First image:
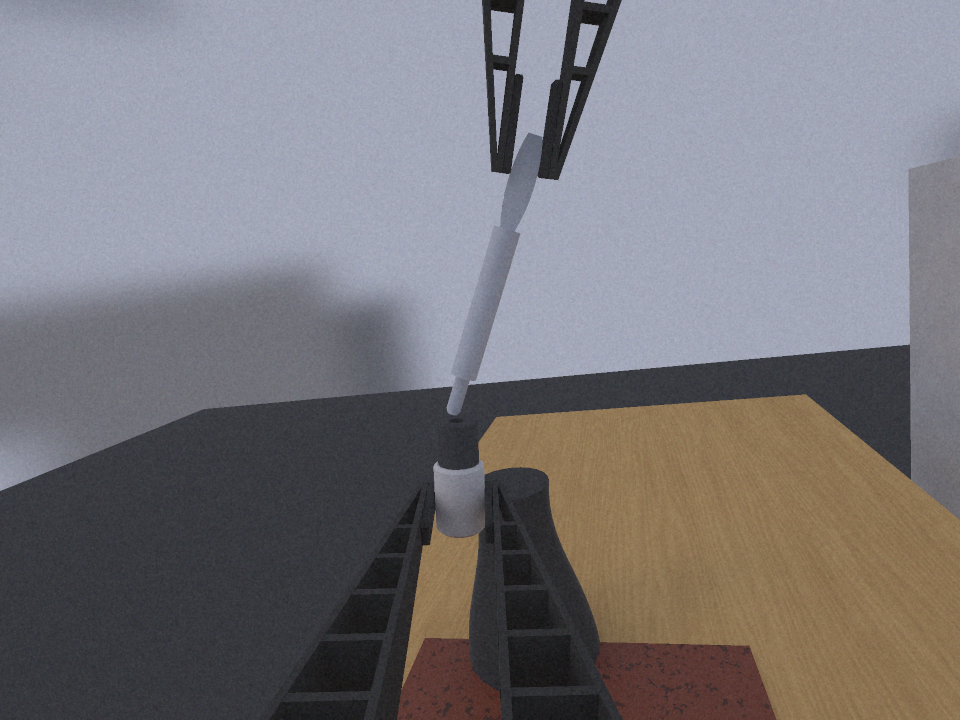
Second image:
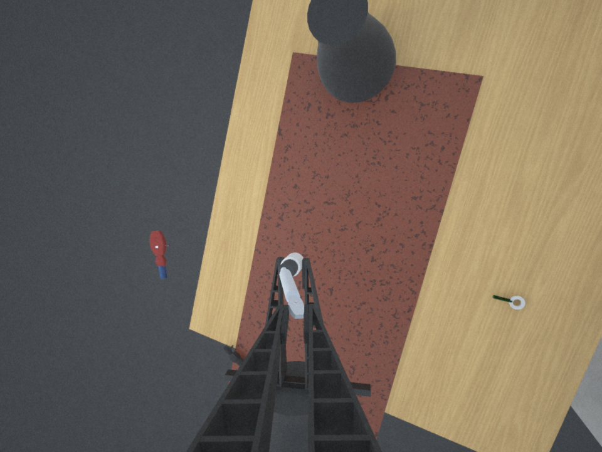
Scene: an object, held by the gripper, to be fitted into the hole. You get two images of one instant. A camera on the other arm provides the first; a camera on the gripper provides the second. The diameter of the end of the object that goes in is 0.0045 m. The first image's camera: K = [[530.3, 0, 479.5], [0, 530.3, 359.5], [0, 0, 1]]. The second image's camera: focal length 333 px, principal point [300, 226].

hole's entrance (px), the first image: [457, 420]
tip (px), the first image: [452, 413]
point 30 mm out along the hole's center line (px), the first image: [453, 323]
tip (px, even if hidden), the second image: [283, 269]
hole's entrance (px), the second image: [286, 271]
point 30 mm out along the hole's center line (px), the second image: [275, 282]
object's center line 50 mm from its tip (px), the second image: [291, 292]
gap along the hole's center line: 2 mm
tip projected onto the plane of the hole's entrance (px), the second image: [284, 269]
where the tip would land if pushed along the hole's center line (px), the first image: [452, 419]
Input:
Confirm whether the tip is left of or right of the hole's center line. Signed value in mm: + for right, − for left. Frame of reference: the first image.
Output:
-1
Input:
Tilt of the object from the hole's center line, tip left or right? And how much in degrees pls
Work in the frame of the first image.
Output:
left, 18.2 degrees
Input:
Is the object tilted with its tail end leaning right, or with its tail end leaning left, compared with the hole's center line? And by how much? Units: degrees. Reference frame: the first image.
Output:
right, 18.2 degrees
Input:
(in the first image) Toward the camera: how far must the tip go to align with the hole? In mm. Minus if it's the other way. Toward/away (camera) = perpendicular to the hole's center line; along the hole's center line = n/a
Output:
2
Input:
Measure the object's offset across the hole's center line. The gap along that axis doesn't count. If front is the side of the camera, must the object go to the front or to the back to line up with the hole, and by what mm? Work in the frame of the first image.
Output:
To the front, 2 mm.
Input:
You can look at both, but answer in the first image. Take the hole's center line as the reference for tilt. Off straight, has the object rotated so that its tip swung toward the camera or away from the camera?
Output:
Away from the camera
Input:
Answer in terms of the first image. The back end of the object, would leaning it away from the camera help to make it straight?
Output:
Yes
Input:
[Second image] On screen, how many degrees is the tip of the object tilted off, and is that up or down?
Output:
2.3°, up
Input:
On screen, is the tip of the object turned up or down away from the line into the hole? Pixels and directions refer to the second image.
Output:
up
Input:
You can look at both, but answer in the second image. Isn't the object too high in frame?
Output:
Yes
